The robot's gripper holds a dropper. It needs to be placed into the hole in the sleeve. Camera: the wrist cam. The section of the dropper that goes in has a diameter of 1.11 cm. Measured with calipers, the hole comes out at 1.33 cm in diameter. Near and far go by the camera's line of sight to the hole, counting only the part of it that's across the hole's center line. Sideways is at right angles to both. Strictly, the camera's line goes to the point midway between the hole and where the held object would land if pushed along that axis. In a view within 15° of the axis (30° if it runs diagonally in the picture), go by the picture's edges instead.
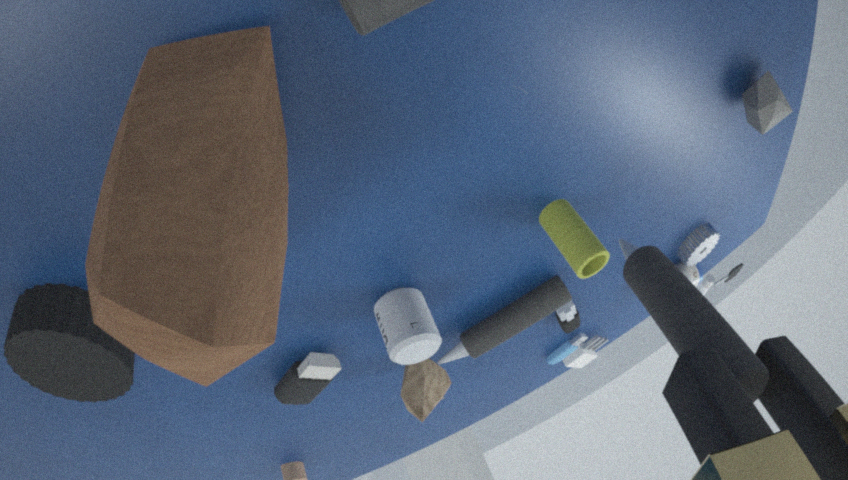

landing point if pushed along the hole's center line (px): [617, 236]
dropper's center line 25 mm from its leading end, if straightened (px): [656, 286]
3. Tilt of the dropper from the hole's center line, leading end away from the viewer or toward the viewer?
away
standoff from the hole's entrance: 2.8 mm
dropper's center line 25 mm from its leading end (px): [647, 271]
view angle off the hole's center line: 66°
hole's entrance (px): [594, 265]
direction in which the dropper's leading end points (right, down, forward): [0.00, -0.43, 0.90]
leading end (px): [621, 241]
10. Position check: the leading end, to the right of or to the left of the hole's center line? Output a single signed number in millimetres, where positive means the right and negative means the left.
+15.7
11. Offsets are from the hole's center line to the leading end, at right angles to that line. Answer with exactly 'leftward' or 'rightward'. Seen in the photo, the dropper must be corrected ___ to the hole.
leftward
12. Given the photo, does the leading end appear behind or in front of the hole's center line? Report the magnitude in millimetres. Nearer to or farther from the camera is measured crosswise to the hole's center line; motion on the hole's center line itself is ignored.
8.1 mm in front
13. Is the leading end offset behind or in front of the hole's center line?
in front
